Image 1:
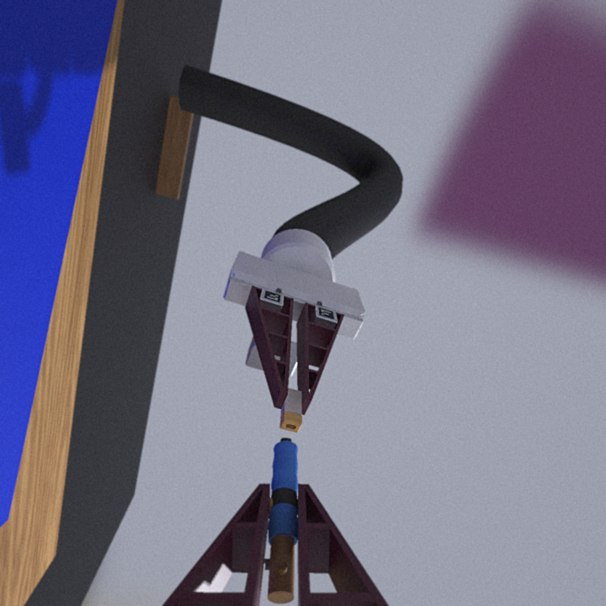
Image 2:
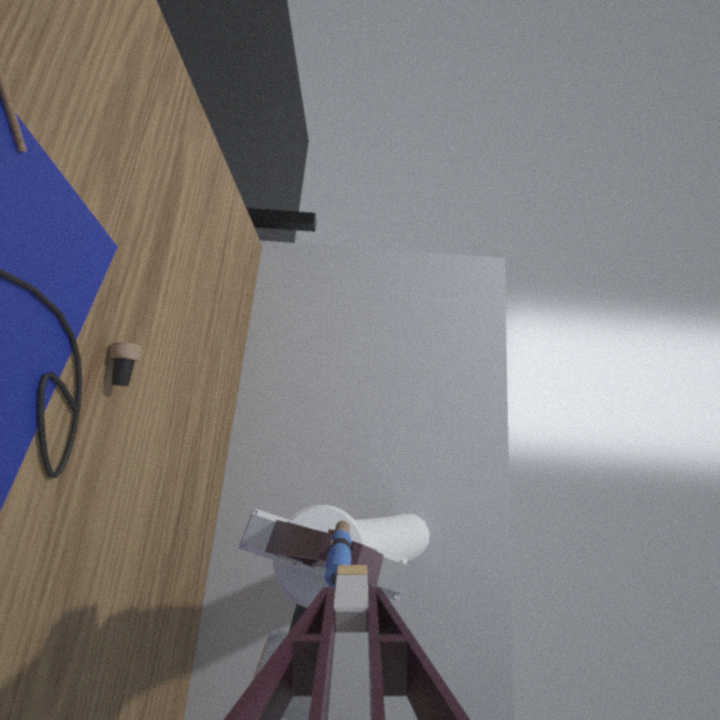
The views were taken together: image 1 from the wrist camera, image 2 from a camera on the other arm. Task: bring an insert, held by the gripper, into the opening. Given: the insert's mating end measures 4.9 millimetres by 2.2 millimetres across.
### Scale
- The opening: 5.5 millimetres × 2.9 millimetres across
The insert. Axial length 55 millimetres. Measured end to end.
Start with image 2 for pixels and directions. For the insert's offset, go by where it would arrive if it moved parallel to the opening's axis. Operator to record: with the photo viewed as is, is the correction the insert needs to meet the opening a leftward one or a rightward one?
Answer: Rightward

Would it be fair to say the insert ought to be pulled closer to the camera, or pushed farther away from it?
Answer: pulled

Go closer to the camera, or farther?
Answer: Closer.

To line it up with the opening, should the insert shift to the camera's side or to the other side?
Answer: the camera's side

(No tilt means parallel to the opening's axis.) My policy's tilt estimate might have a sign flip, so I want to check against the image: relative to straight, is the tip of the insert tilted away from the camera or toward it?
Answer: The tip is tilted toward the camera.

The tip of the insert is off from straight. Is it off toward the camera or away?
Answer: toward

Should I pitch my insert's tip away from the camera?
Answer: Yes.
